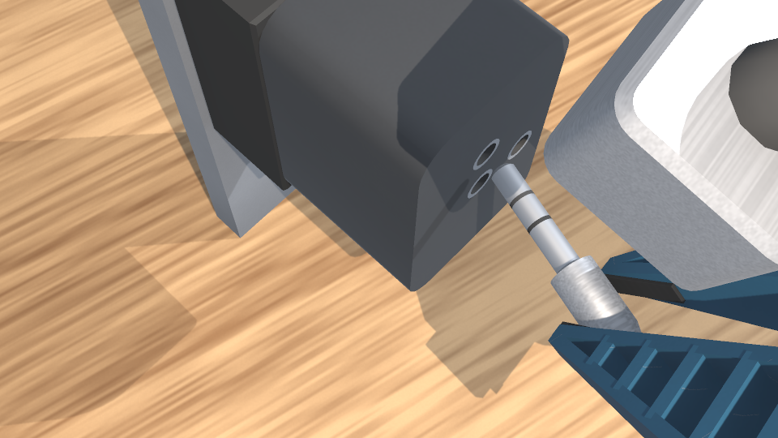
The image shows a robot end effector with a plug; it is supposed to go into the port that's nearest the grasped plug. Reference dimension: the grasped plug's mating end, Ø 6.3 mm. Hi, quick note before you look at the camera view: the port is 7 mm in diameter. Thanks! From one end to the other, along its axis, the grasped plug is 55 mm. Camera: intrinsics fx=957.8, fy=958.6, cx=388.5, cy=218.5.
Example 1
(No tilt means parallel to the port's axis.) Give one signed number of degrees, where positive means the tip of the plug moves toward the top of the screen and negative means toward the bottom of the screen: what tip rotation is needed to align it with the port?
-15

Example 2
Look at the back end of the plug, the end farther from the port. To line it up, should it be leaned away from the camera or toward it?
Away

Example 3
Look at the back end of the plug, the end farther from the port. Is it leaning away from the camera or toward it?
Toward it
